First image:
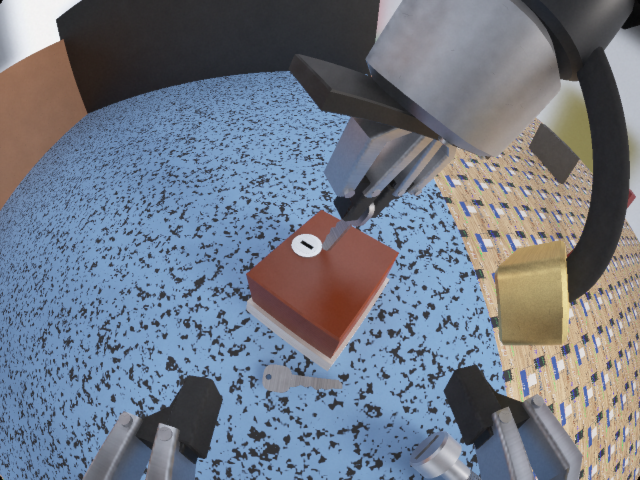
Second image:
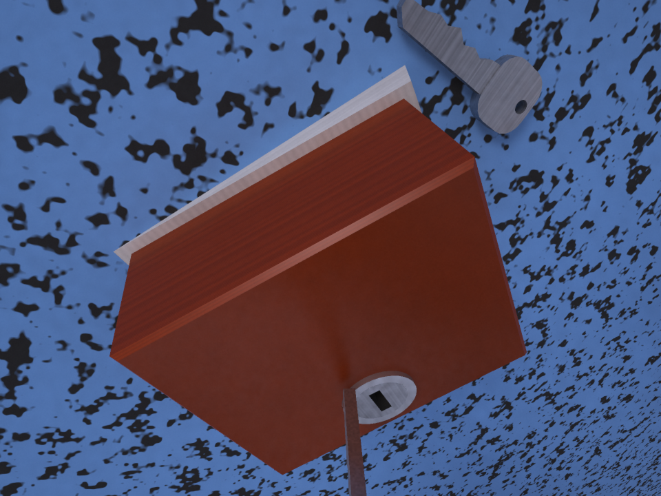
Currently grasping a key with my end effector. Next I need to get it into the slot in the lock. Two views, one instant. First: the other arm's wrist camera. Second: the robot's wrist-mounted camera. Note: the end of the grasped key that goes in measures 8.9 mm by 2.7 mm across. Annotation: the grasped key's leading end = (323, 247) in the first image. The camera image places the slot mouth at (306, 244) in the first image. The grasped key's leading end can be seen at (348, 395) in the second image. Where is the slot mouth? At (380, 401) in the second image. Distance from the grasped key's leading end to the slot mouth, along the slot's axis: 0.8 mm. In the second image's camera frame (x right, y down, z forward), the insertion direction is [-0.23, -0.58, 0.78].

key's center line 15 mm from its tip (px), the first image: (334, 234)
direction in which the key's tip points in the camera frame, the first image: [-0.40, 0.52, 0.75]
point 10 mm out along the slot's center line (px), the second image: (394, 436)
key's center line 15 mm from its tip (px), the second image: (352, 442)
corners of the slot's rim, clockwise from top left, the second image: (368, 395), (379, 390), (391, 406), (381, 411)
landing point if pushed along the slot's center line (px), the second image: (347, 392)
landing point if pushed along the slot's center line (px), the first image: (323, 247)
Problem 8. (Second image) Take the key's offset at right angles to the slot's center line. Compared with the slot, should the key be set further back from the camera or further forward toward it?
Further back
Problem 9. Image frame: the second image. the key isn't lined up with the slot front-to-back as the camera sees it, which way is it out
forward, toward the camera
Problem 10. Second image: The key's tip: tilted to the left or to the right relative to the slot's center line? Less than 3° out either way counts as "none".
right
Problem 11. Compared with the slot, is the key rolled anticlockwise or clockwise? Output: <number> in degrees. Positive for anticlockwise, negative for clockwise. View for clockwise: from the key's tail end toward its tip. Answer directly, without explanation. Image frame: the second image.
-27
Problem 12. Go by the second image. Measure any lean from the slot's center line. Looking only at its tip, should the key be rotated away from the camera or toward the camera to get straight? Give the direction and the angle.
Toward the camera, 18°
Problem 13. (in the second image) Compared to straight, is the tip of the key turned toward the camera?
No
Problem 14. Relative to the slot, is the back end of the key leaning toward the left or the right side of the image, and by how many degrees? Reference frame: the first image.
Toward the right side, 19 degrees
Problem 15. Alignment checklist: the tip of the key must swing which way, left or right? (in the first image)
right
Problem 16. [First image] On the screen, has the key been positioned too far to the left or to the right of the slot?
It has been positioned too far to the right.
